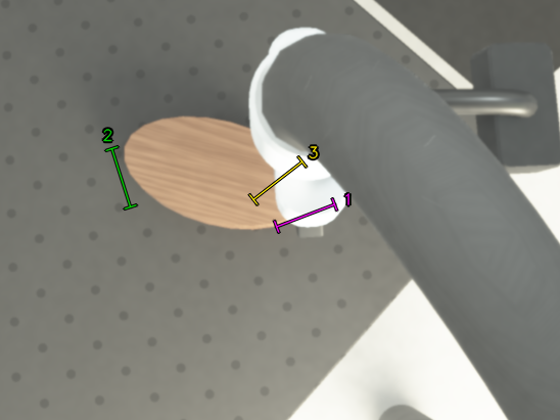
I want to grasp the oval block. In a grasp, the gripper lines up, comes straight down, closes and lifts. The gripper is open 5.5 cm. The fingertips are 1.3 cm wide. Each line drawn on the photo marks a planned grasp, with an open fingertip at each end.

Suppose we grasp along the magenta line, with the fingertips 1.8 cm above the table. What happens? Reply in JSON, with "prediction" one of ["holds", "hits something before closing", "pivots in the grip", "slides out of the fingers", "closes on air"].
{"prediction": "hits something before closing"}
